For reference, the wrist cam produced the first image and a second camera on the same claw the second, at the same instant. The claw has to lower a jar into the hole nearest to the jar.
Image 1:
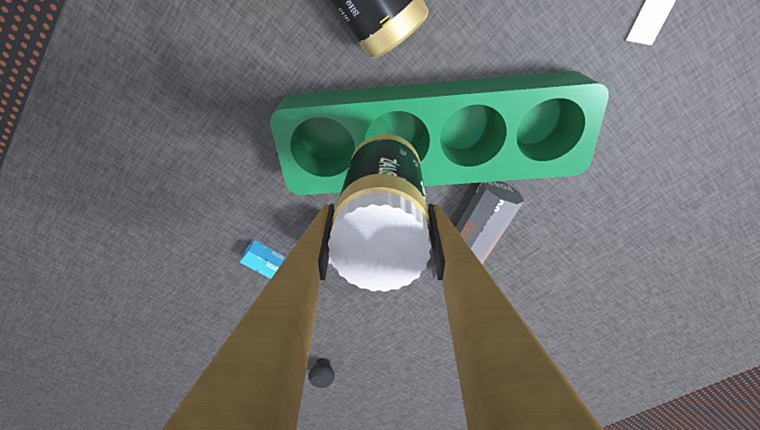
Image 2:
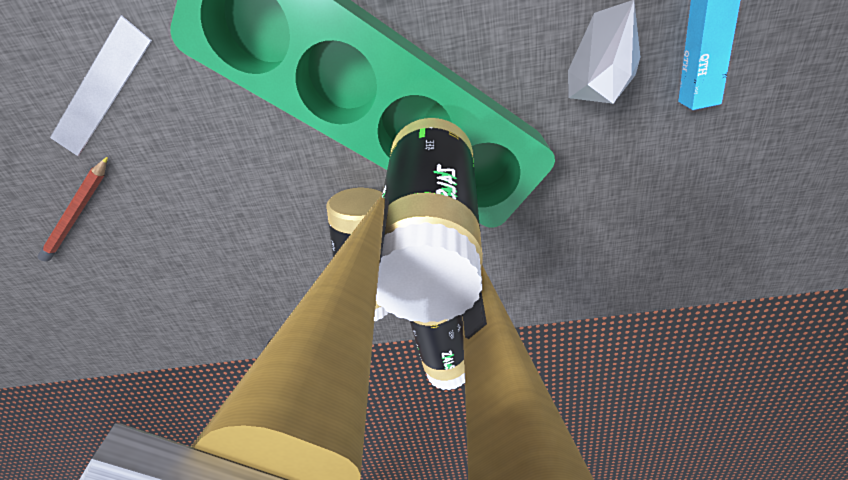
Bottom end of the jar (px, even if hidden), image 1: (385, 167)
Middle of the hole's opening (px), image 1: (397, 142)
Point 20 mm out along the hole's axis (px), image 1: (398, 155)
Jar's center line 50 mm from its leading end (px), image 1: (382, 200)
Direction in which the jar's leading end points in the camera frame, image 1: [0.04, -0.46, 0.88]
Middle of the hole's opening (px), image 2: (415, 133)
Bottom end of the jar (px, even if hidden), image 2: (431, 154)
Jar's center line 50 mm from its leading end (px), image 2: (428, 210)
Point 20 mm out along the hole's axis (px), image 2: (414, 146)
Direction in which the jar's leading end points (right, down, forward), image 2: [0.04, -0.66, 0.75]
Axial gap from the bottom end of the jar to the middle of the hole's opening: 28 mm
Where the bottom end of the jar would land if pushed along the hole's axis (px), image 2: (431, 136)
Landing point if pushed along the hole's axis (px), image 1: (384, 148)

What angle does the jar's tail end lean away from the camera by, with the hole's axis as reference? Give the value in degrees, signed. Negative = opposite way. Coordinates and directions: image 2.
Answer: 7

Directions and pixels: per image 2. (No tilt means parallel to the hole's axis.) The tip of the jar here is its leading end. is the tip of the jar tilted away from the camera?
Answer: no

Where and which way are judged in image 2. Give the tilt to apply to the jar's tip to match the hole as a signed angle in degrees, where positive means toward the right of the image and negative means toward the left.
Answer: -2°

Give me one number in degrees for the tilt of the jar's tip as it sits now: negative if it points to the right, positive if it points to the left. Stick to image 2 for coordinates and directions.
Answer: -2°

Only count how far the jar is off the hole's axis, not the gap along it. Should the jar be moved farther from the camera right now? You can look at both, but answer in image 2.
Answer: No

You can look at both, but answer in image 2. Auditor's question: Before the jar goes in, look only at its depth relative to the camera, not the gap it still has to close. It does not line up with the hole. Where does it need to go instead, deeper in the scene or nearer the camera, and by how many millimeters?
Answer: Nearer the camera, 2 mm

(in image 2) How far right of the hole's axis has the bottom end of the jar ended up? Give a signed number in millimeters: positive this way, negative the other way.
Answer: 9

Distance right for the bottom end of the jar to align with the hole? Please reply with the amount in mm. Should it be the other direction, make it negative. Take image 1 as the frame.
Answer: 9
